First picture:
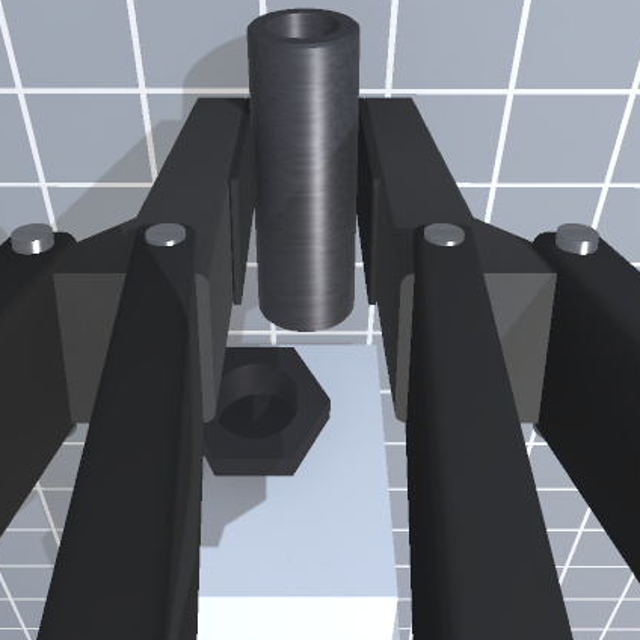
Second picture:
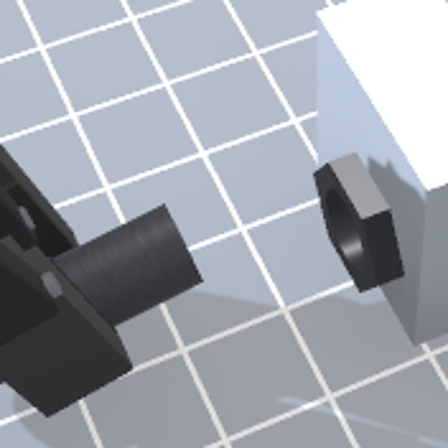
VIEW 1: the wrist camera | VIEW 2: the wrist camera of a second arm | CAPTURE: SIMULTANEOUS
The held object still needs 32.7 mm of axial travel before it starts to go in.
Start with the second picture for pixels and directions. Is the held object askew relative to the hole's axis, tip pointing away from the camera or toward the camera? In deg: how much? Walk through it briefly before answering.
If it were straight, the held object would be seen about 81° from end-on
It's seen about 89° from end-on
Its tail end leans 89 - 81 = 8° away from the camera, so its tip points toward the camera
So: 8° toward
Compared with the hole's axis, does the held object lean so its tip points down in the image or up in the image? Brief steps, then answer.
Tip at (184, 242)
20 mm back along its center line: (98, 285)
If it were straight, that would be at (95, 276)
The difference has a component of 9.6 px down in the image
At about 4.74 px/mm, that's 9.6 / 4.74 = 2.0 mm
Its tail end leans asin(2.0 / 20) = 6° that way, so its tip points up in the image
So: up
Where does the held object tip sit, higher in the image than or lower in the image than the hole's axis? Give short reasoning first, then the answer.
Tip at (184, 242), hole at (344, 228)
Gap along the axis ≈ 32.7 mm
Pushed straight in, it lands at (322, 190)
Its miss has a component of 43.6 px up in the image
Scale that way ≈ 4.57 px/mm
Offset = 43.6 / 4.57 = 9.5 mm
So: higher
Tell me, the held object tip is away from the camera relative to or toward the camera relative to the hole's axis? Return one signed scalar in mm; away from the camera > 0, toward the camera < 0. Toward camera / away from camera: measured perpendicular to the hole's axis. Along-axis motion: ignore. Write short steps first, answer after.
The second picture: tip at (184, 242), hole at (344, 228)
The first picture: tip at (306, 300), hole at (256, 399)
Let g be the gap along the axis, d the offset away from the second picture's camera, and s the offset downward in the second picture
s ≈ -9.5 mm
In the second picture it looks 33.1 mm out along the axis: 0.97 g + 0.25 d = 33.1
In the first picture it looks 11.0 mm across the axis (right is positive): 0.62 d - 0.79 s = 11.0
Solving: g = 32.7 mm, d = 5.6 mm
So: +5.6
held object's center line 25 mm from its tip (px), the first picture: (305, 190)
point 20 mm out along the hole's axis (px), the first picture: (252, 340)
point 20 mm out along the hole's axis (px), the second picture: (259, 261)
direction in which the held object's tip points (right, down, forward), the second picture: [0.88, -0.44, 0.18]
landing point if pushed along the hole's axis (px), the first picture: (306, 401)
